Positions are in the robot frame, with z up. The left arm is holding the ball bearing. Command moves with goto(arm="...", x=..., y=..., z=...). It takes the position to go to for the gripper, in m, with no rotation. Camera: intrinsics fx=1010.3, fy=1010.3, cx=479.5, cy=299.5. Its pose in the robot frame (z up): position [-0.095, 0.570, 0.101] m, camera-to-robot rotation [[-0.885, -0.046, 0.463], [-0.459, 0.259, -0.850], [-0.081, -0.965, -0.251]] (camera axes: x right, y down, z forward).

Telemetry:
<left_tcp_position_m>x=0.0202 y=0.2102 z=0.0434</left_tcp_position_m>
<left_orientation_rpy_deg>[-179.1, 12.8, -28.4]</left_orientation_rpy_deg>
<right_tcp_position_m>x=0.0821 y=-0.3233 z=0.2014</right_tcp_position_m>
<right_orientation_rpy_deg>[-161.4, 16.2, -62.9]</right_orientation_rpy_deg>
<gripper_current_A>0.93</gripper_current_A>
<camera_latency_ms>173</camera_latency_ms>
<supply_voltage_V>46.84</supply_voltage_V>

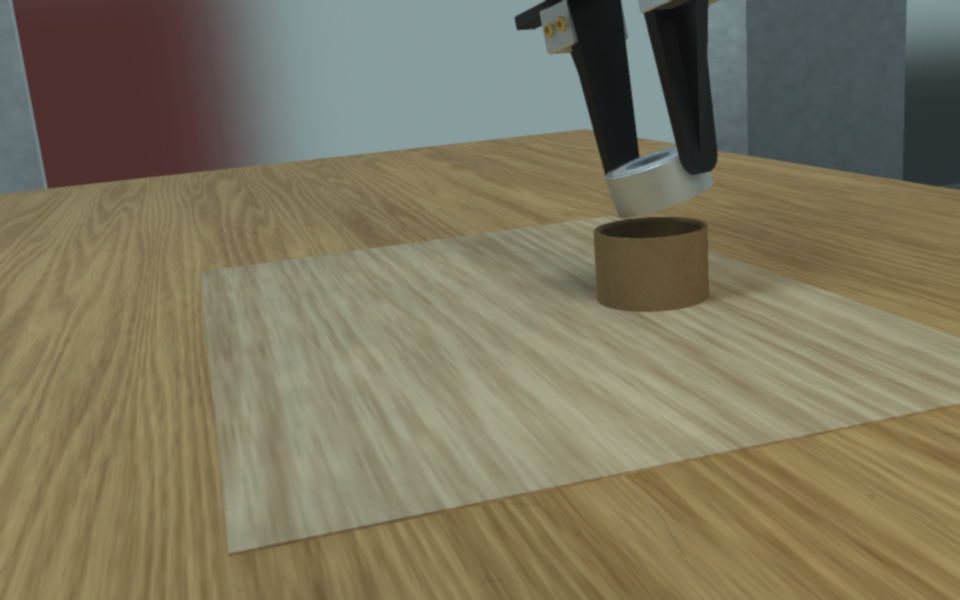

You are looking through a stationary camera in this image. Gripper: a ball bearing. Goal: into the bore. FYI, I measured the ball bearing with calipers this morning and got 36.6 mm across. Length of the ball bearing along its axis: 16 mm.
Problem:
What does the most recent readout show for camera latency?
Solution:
173 ms
